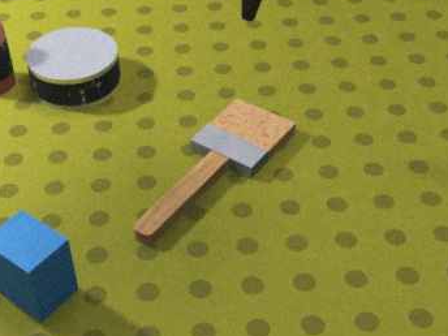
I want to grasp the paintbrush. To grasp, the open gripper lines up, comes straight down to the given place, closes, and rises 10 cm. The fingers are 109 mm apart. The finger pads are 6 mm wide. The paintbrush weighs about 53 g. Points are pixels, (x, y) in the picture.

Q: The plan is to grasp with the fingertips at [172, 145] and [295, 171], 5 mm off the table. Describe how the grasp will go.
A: It's held firmly, and lifts cleanly.
